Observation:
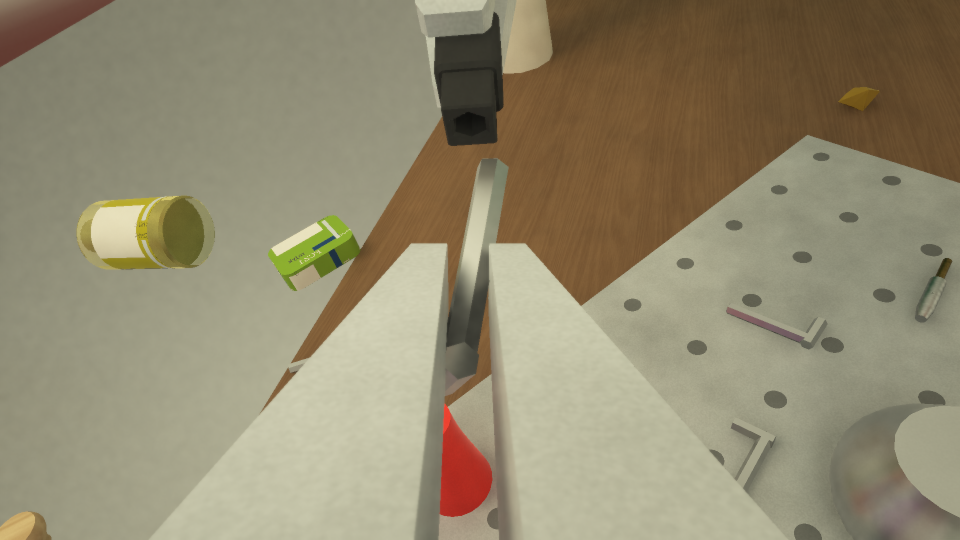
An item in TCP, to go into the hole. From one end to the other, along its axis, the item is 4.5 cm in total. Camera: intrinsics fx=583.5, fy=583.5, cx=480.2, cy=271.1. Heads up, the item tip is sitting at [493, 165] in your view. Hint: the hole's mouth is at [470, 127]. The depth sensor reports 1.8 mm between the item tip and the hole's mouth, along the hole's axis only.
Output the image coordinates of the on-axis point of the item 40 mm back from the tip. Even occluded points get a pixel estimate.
[458, 357]
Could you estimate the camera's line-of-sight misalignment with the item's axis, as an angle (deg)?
55°
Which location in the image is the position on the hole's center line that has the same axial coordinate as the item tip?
[470, 134]
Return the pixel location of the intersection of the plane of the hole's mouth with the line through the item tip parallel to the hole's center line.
[492, 158]
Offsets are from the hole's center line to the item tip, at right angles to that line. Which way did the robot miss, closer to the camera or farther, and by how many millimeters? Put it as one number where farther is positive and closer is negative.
+9.3 mm
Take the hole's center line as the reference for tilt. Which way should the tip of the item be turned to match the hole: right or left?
Left
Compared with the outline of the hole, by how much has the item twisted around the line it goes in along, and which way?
Clockwise, 21°.
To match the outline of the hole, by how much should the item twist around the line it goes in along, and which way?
Anticlockwise, 21°.
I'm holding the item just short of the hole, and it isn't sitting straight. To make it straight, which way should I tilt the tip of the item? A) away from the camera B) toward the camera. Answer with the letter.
A
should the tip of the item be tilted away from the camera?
yes
